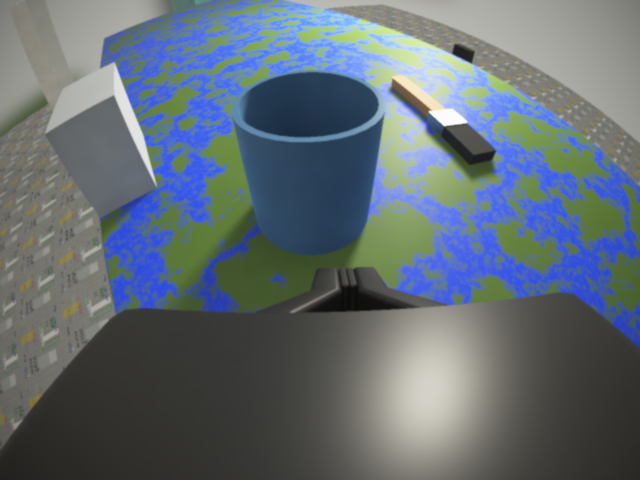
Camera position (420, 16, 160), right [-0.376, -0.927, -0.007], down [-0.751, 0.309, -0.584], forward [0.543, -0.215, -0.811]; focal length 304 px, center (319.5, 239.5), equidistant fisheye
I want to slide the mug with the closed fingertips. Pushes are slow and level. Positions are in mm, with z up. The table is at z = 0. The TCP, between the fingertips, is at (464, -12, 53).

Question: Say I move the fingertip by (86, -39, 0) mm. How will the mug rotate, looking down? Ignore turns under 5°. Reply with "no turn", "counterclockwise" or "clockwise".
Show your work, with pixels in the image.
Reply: The push goes from (345, 294) to (343, 145).
In the image, it goes mostly up.
The center of mass is at (315, 163). Projected to the push's height, it's at (314, 141).
The push's line passes right of the center of mass.
Pushing up, right of the center of mass, turns it counterclockwise.
Answer: counterclockwise

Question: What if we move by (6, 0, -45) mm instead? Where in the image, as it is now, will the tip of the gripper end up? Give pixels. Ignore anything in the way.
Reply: (334, 322)

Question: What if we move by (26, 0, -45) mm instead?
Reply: (320, 290)

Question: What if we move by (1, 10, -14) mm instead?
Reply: (320, 315)

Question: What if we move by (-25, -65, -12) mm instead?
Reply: (488, 298)
